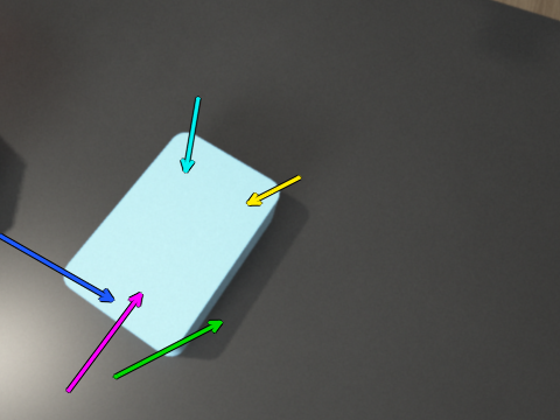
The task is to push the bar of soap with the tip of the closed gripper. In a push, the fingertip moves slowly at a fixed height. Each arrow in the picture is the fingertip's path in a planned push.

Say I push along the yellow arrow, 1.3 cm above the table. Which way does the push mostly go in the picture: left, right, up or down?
left

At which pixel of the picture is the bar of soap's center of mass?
(178, 241)

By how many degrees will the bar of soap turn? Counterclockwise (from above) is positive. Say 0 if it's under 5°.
0
